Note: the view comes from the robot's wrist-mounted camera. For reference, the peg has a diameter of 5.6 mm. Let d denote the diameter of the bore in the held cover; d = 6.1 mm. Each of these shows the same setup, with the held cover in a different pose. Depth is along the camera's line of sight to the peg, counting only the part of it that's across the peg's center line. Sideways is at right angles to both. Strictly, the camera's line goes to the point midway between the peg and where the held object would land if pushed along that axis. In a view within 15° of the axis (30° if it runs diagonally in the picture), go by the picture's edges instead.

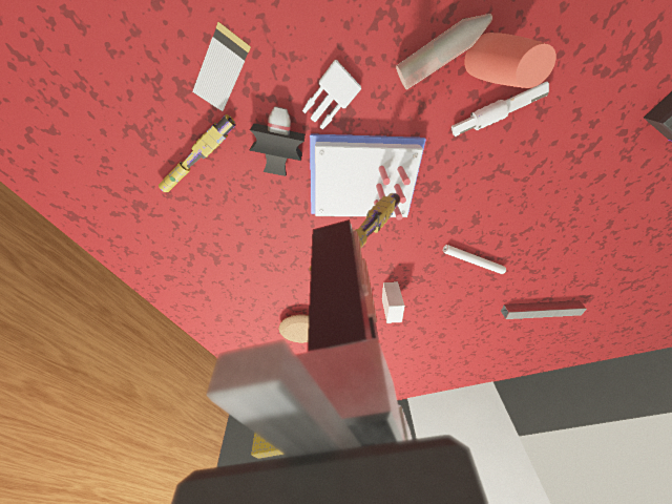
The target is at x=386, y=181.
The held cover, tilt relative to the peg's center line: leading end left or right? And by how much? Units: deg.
Right, 24 degrees
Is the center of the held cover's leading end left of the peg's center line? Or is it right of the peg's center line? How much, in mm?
Left, 0.2 mm
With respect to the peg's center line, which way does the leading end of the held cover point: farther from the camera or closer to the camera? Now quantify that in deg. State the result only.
Farther, 20 degrees
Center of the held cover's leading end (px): x=393, y=199
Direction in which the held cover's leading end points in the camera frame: [0.47, -0.48, 0.74]

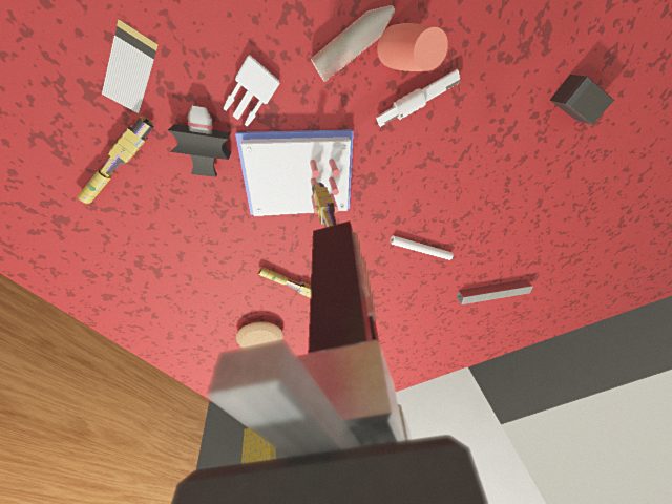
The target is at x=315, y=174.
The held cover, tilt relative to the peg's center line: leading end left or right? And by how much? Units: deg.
Left, 2 degrees
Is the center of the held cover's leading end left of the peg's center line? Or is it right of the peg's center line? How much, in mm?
Left, 0.9 mm
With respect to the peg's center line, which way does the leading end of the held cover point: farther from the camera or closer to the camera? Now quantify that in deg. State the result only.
Farther, 1 degree
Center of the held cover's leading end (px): x=318, y=188
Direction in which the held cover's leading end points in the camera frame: [-0.19, -0.58, 0.79]

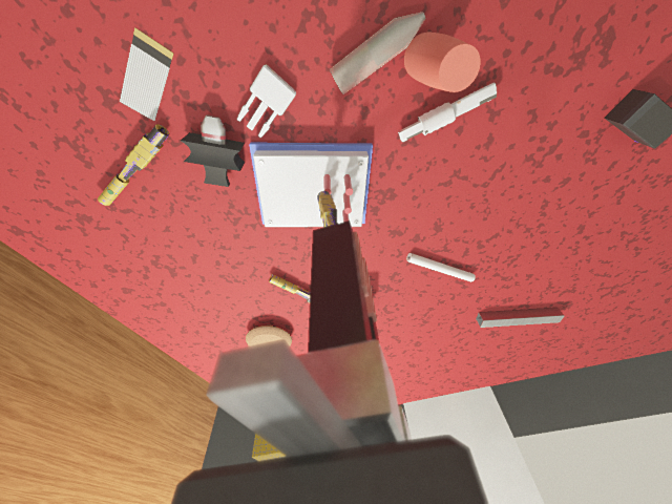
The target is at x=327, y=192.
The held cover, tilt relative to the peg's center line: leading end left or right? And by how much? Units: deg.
Left, 6 degrees
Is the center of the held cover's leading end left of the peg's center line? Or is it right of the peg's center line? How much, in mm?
Left, 2.9 mm
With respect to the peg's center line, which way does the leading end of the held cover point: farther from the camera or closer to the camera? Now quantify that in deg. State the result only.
Farther, 8 degrees
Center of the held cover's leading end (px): x=323, y=197
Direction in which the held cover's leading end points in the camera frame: [-0.15, -0.52, 0.84]

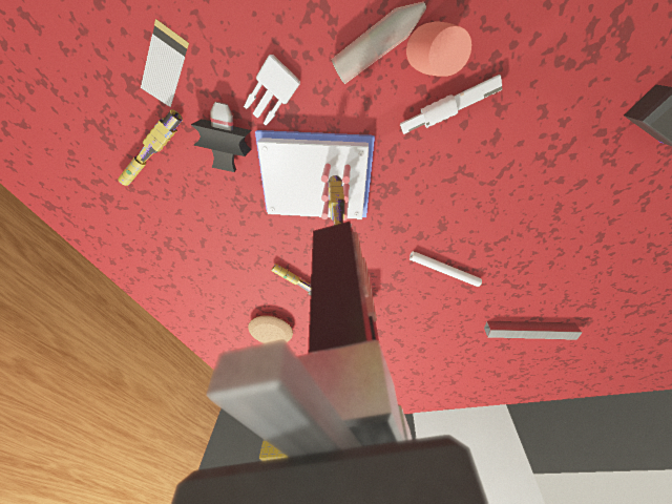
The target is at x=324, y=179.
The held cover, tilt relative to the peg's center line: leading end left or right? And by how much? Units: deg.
Left, 6 degrees
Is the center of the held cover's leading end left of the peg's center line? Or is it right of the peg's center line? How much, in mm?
Right, 8.1 mm
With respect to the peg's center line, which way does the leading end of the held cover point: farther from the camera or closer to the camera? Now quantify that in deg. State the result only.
0 degrees
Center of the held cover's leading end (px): x=335, y=181
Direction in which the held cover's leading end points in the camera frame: [-0.04, -0.63, 0.77]

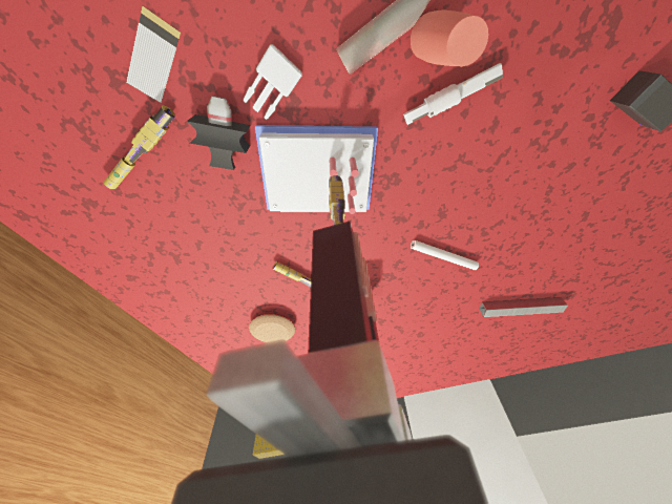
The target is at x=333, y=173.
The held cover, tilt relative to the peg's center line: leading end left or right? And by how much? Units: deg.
0 degrees
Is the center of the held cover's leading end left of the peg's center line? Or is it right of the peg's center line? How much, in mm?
Right, 1.4 mm
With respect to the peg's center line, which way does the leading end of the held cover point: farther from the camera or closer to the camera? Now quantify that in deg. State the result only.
0 degrees
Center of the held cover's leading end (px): x=335, y=181
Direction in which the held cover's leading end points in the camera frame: [-0.04, -0.63, 0.77]

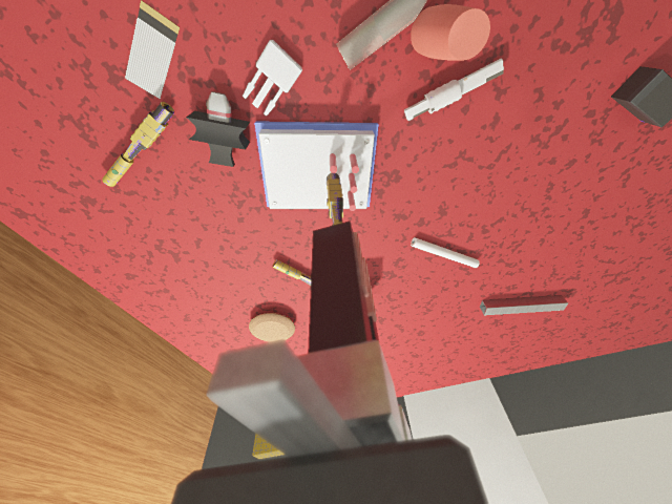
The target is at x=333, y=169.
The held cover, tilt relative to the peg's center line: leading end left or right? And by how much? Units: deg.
Left, 1 degree
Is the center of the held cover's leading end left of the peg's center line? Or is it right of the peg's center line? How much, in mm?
Left, 0.8 mm
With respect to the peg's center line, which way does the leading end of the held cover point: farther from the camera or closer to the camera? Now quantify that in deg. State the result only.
Closer, 1 degree
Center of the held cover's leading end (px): x=333, y=179
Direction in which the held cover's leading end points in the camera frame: [-0.06, -0.65, 0.76]
